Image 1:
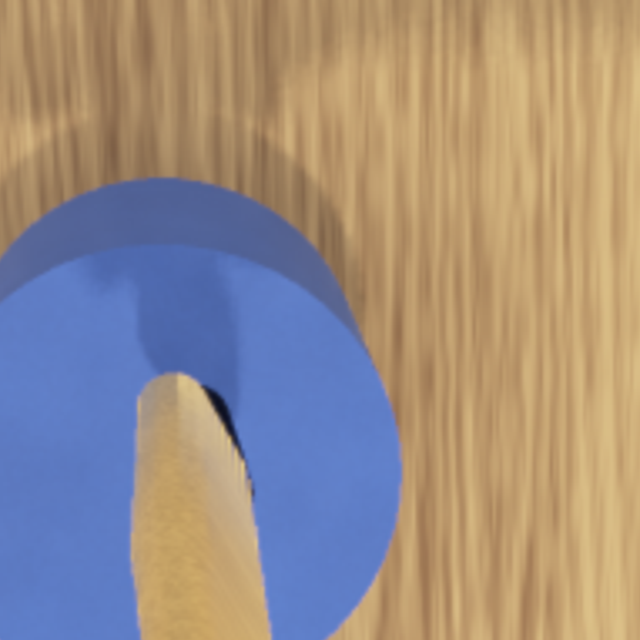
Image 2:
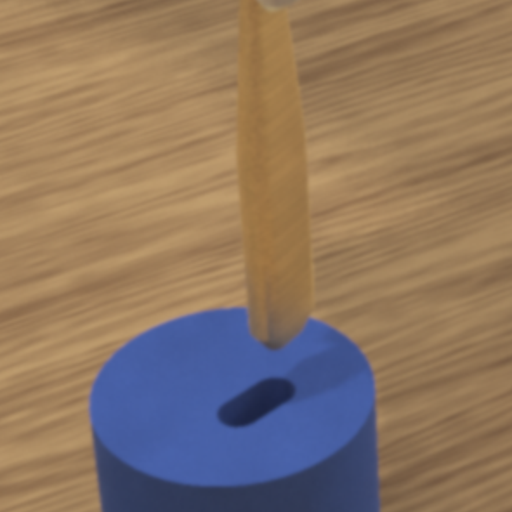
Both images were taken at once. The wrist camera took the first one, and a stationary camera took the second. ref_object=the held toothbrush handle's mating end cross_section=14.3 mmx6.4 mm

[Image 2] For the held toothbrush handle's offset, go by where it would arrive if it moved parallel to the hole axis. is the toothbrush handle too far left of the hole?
no
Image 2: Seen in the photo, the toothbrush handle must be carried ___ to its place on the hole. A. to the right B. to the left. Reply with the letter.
B
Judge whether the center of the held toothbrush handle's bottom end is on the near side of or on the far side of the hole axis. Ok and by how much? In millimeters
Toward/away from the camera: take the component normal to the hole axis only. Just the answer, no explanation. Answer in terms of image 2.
3.8 mm to the far side
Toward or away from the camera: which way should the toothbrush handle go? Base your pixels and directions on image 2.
Toward the camera
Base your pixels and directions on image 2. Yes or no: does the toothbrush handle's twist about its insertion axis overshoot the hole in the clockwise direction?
No
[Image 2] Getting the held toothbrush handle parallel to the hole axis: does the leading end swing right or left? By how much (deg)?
0.0°
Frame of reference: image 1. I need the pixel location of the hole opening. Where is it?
(205, 456)
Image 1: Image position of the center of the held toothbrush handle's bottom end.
(192, 429)
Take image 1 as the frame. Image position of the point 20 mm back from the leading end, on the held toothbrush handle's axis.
(196, 505)
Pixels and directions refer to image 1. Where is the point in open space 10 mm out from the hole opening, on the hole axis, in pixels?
(207, 491)
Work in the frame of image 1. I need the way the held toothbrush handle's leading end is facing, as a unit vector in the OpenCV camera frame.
[0.01, -0.20, 0.98]
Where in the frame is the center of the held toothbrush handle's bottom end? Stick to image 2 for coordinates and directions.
(283, 335)
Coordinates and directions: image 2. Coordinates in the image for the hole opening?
(256, 402)
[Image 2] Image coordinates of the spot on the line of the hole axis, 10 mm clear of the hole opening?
(253, 355)
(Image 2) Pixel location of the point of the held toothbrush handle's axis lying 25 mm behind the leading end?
(275, 213)
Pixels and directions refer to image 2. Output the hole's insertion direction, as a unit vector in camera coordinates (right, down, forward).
[0.00, 0.84, 0.54]
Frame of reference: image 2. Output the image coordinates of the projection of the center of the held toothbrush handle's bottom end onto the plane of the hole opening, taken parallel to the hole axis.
(286, 385)
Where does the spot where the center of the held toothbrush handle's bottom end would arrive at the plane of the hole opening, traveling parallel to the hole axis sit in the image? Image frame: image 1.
(190, 396)
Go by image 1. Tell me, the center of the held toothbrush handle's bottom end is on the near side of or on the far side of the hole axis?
Near side
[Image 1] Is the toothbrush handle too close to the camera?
Yes.
